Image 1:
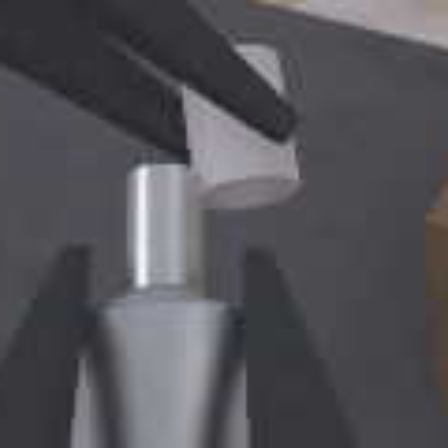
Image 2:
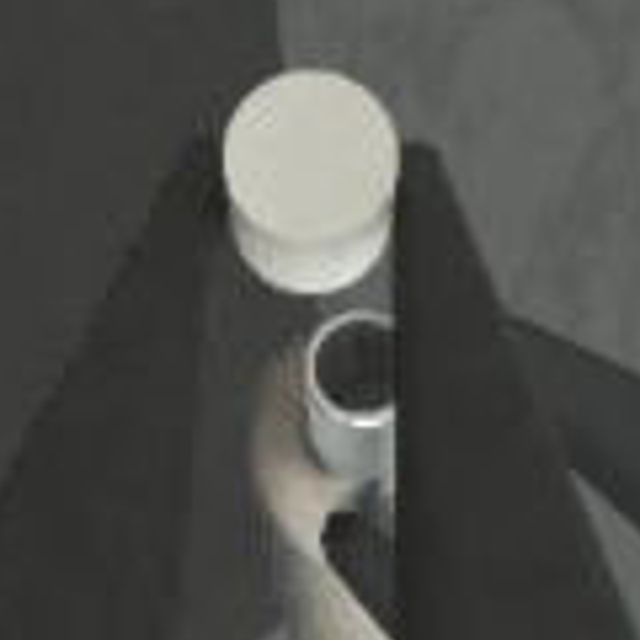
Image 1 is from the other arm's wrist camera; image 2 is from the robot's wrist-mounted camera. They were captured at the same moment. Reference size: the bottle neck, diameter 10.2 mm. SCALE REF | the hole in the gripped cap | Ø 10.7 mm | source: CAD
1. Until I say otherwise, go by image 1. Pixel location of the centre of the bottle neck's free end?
(164, 178)

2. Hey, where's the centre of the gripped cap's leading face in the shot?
(248, 194)

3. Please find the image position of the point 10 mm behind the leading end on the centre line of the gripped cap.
(237, 125)

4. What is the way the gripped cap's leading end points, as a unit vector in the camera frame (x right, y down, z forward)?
[0.13, 0.88, -0.45]

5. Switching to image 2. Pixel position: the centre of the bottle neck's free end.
(361, 366)

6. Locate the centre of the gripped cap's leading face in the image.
(311, 213)

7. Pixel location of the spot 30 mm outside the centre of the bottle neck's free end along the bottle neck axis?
(349, 231)

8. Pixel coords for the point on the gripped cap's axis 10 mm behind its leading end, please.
(310, 184)

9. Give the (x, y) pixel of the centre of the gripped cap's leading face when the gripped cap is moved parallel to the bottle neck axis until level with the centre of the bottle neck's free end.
(311, 218)

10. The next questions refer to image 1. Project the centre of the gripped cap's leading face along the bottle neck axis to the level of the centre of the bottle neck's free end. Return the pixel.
(249, 202)

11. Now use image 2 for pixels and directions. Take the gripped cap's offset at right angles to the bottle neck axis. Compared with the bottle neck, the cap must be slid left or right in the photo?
Right

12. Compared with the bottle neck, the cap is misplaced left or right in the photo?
Left

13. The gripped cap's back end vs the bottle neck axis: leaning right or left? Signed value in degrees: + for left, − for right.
-2

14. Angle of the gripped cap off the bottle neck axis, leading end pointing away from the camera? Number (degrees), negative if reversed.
9

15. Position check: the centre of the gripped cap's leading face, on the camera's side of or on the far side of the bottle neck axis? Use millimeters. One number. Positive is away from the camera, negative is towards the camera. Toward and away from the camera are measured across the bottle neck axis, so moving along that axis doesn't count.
13.9

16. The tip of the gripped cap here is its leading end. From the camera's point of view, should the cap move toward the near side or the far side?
Toward the near side.
